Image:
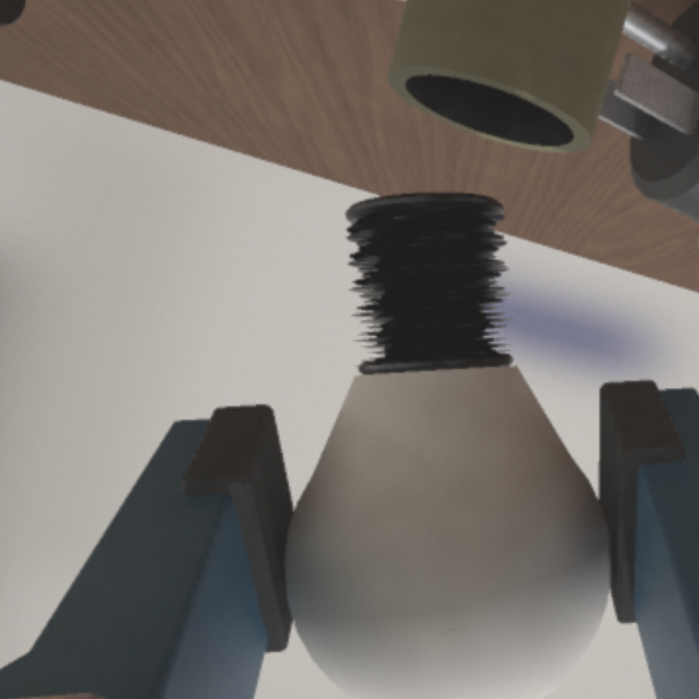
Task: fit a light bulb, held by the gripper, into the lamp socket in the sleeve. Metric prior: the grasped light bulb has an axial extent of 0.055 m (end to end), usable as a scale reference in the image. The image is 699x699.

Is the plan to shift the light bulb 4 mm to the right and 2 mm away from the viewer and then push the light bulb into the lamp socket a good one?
Not yet. Tilt the light bulb's back end 19° to the left, pivoting on its leading end. Then make that move, and slide it straight in.
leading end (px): (424, 206)
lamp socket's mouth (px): (490, 113)
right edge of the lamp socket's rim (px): (572, 140)
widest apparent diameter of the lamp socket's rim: 177 px
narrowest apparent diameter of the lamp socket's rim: 47 px
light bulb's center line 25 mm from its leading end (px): (442, 445)
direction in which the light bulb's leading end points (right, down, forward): [-0.06, -0.99, -0.10]
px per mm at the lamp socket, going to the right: 9.6
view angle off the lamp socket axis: 75°
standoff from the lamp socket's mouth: 12 mm
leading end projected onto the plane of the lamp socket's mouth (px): (454, 95)
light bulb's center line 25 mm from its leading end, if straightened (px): (362, 437)
